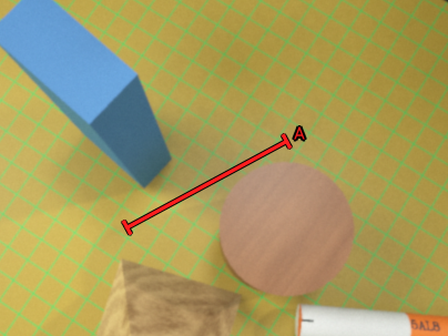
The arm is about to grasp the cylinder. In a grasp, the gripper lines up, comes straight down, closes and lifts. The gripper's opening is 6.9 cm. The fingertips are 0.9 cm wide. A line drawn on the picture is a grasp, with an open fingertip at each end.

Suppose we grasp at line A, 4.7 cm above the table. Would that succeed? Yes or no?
No
